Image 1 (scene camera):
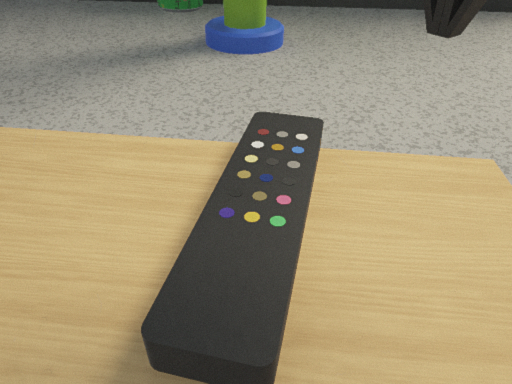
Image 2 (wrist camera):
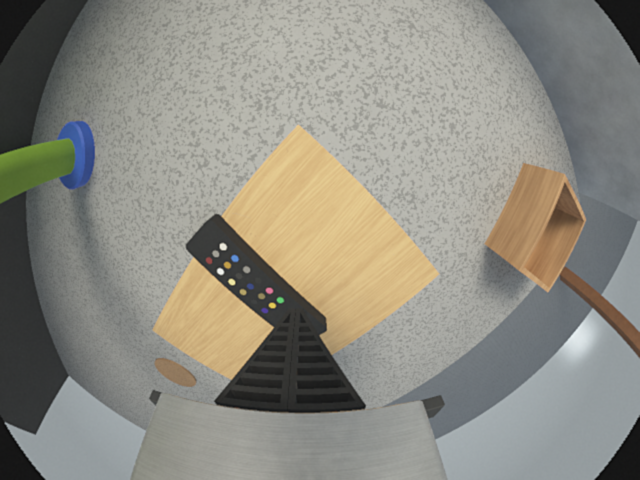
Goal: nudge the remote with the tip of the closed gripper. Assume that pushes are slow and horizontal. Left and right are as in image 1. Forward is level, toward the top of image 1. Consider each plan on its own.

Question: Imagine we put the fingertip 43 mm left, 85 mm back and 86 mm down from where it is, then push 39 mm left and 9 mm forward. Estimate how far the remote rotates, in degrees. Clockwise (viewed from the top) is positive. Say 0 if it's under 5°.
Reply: 14

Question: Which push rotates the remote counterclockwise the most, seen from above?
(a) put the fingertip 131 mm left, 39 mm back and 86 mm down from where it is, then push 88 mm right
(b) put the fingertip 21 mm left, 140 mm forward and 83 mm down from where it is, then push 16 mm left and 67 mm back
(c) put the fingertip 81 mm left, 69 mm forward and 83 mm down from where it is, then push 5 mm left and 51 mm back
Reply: (a)

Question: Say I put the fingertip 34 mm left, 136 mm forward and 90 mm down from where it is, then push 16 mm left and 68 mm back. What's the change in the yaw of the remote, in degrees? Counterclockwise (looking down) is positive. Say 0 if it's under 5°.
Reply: 0

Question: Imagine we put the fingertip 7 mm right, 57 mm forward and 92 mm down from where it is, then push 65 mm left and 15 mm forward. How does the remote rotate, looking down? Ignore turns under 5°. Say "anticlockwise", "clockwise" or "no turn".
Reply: anticlockwise

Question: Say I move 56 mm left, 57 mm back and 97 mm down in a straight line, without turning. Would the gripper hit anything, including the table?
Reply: Yes

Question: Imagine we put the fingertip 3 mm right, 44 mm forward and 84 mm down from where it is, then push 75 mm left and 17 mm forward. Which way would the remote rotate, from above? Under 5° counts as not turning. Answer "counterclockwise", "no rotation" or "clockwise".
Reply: counterclockwise

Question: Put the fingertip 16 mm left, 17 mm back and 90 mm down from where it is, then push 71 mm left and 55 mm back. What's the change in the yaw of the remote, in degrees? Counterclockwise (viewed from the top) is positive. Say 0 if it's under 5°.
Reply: -17

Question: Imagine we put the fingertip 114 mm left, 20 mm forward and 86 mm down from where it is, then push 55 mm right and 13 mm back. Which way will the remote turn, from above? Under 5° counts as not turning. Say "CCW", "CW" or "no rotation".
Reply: no rotation

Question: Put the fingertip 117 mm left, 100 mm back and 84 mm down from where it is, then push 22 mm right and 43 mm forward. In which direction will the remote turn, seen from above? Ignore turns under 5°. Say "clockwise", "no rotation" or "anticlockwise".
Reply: no rotation
